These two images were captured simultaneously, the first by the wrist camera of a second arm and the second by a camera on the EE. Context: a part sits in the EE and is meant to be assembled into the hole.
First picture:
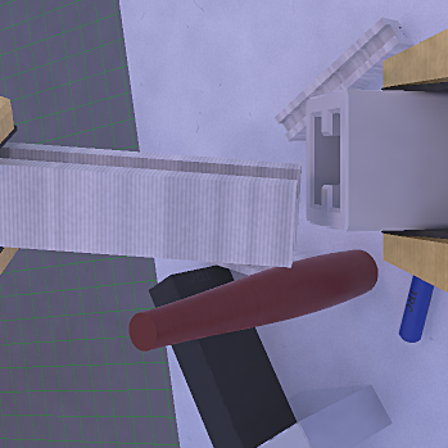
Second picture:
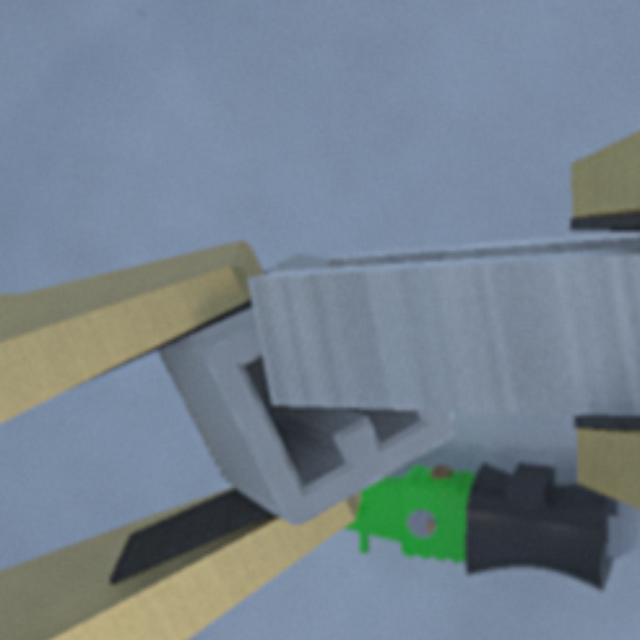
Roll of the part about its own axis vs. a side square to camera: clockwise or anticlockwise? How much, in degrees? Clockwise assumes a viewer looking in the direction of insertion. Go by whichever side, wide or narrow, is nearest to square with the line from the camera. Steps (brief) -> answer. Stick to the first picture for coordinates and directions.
Across its tip, its midline runs from x=294, y=252 to x=299, y=174
Square to the camera, that would run from x=293, y=255 to x=300, y=173
So it's rolled about 19° clockwise
=> clockwise, 19°
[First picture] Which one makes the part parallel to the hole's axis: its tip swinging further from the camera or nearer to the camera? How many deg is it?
further, 18°
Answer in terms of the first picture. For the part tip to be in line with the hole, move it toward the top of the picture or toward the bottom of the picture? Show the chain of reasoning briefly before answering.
Tip at x=296, y=214, hole at x=324, y=160
Gap along the axis ≈ 4.7 mm
Pushed straight in, it lands at x=324, y=213
Its miss has a component of 53.0 px toward the bottom of the picture
Scale that way ≈ 6.13 px/mm
Offset = 53.0 / 6.13 = 8.6 mm
=> up
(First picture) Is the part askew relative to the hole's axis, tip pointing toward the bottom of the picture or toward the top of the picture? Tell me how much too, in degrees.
down, 5°
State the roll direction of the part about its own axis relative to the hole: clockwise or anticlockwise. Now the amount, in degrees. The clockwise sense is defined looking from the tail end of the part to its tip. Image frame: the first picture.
clockwise, 15°
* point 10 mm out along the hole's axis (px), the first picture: x=264, y=160
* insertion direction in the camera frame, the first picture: [0.94, 0.00, 0.34]
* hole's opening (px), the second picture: x=336, y=394
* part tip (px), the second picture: x=312, y=327
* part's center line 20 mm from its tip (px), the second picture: x=432, y=324
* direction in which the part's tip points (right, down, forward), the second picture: [-0.68, 0.02, 0.74]
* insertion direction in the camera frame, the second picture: [-0.41, -0.06, 0.91]
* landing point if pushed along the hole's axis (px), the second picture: x=300, y=324
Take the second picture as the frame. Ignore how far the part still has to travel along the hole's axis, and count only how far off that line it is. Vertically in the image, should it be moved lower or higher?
Lower
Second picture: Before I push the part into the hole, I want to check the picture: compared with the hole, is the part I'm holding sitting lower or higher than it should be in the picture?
higher
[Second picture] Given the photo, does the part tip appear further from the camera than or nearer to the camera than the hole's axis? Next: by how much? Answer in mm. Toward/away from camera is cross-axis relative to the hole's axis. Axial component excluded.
nearer, 6.3 mm
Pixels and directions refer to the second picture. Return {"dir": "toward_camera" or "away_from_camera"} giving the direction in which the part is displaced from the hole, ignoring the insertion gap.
{"dir": "toward_camera"}
